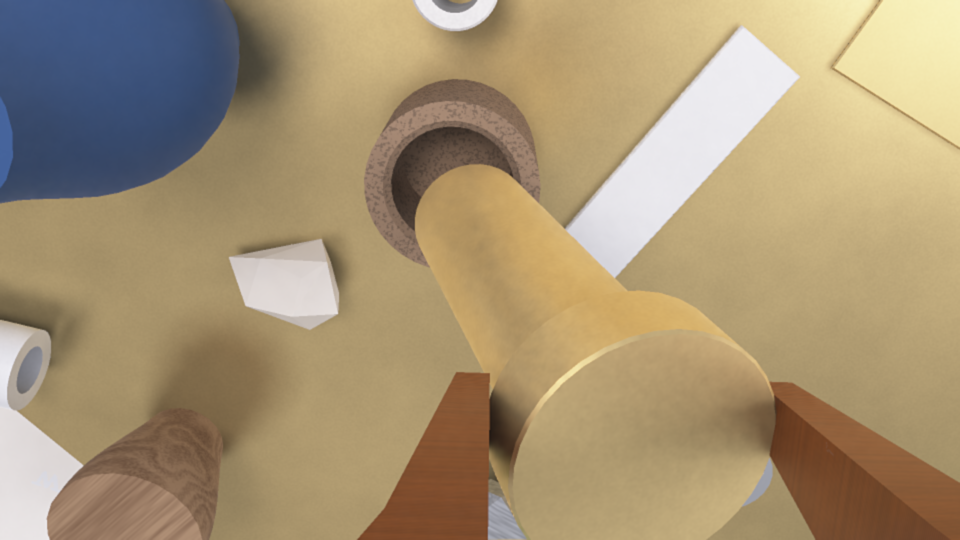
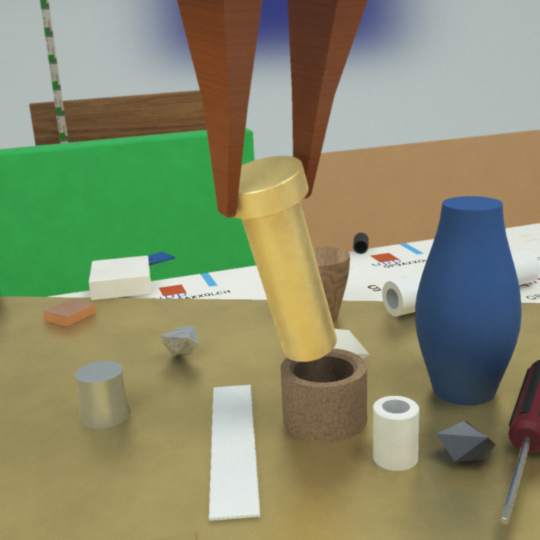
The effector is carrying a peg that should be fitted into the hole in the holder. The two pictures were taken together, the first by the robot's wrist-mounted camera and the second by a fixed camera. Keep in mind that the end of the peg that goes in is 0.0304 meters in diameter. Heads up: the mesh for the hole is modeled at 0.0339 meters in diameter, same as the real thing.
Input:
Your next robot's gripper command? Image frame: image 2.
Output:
Swing the peg's rear end 12° to the right and 11° further from the camera, pivoting on its tip. Move the peg 6.8 mm to the right. Then push it straight in.
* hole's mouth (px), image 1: (452, 189)
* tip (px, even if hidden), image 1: (471, 219)
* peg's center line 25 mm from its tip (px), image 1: (497, 254)
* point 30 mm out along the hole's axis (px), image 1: (445, 226)
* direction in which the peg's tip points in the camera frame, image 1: [-0.25, -0.38, 0.89]
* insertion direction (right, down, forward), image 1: [0.02, -0.39, 0.92]
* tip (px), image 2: (310, 346)
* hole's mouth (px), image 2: (323, 366)
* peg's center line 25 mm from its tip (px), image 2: (299, 309)
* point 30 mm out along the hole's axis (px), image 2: (322, 316)
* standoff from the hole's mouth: 12.8 mm
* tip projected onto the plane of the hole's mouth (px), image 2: (311, 367)
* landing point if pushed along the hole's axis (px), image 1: (472, 203)
